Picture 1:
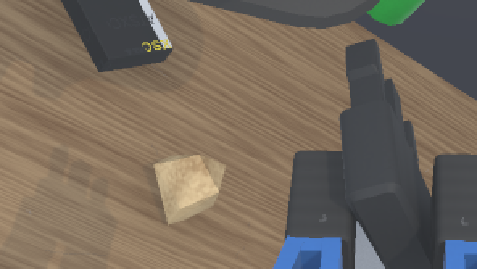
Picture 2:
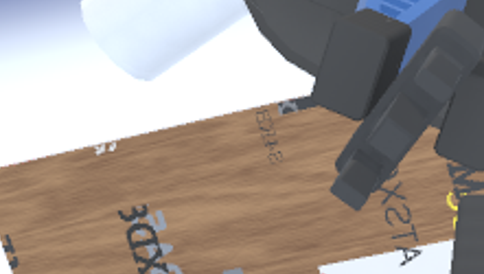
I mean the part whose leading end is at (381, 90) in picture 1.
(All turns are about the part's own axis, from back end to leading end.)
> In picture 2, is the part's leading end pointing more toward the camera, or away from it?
Toward
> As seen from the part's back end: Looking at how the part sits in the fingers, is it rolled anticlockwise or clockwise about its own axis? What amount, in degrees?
17° anticlockwise
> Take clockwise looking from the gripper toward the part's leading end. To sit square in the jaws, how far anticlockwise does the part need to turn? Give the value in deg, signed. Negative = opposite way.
-17
